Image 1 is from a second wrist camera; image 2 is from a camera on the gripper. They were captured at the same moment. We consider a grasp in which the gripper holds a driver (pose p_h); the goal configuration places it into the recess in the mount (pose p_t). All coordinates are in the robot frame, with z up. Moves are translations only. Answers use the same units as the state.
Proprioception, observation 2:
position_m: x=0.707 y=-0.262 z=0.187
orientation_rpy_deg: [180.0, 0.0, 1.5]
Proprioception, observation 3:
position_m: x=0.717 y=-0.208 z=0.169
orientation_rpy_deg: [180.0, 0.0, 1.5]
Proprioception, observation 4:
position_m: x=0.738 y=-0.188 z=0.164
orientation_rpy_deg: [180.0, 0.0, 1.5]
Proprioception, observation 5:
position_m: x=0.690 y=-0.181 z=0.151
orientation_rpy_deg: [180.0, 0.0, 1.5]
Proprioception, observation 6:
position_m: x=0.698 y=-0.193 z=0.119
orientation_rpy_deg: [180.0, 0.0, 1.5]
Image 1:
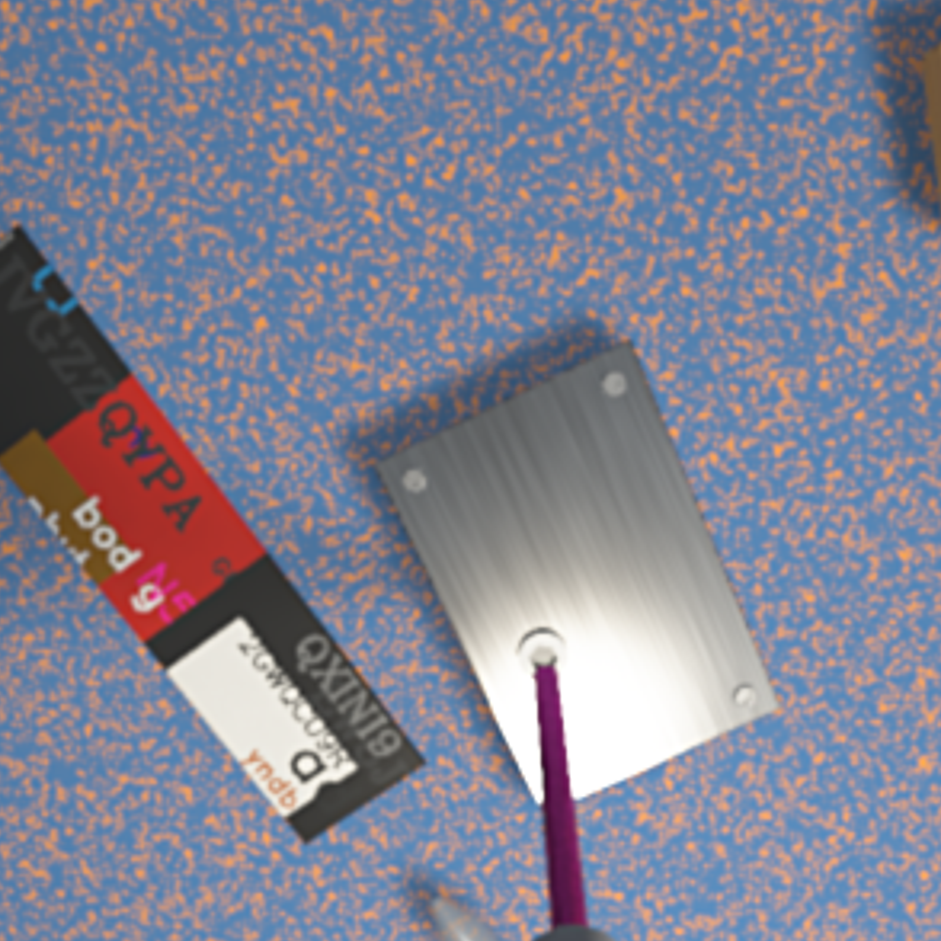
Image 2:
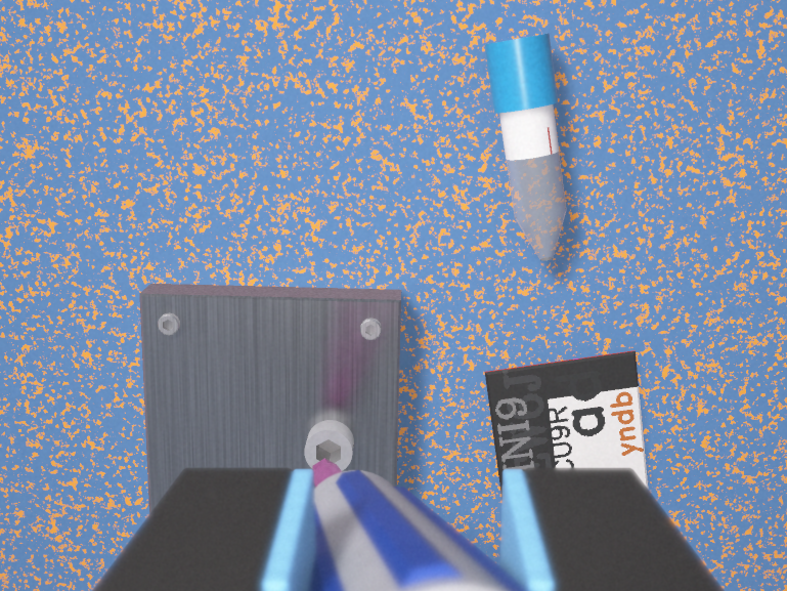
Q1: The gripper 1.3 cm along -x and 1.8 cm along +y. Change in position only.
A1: x=-0.013 y=0.018 z=0.000

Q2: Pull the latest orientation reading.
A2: [180.0, 0.0, 1.5]
